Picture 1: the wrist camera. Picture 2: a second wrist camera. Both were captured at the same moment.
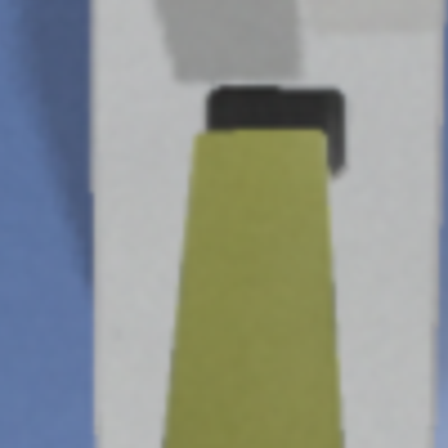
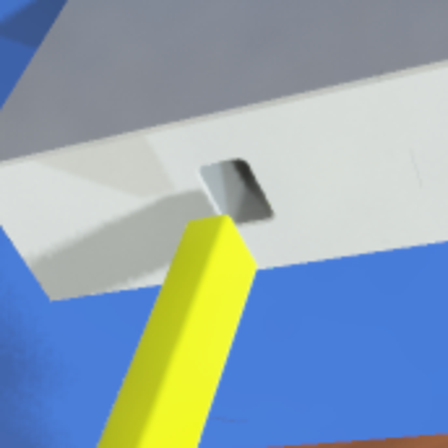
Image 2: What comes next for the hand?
Move the held insert 0.6 mm left and 1.0 mm toward the camera. Then push it straight in.
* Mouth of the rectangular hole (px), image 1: [276, 132]
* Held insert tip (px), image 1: [259, 171]
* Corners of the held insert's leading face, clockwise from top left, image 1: [192, 131], [326, 130], [326, 211], [193, 212]
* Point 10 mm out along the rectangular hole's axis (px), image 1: [277, 181]
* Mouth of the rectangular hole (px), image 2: [235, 194]
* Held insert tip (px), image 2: [222, 245]
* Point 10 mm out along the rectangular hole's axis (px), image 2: [216, 246]
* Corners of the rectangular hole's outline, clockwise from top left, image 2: [195, 168], [243, 158], [274, 219], [227, 227]
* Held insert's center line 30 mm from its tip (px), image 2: [152, 434]
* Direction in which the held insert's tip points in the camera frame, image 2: [0.31, -0.66, 0.68]
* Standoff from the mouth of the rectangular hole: 8.4 mm
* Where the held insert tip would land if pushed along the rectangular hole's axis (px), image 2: [238, 201]
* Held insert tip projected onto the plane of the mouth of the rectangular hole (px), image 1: [259, 130]
